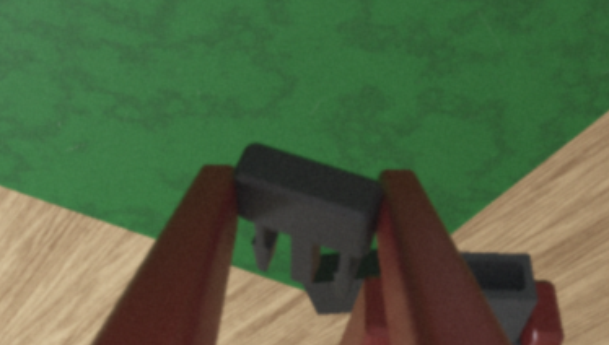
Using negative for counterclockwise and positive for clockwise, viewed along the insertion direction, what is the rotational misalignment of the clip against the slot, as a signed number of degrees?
+19°
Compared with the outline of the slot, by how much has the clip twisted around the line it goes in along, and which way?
Clockwise, 19°.
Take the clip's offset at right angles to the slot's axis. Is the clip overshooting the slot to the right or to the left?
left
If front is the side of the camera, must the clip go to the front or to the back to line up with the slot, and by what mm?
To the back, 11 mm.
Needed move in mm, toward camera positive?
-11 mm
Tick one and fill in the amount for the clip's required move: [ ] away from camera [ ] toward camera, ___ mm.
Away from camera, 11 mm
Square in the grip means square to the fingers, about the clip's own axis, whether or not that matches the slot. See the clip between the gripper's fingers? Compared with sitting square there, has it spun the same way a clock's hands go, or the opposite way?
It has spun the same way as a clock's hands, by 19°.
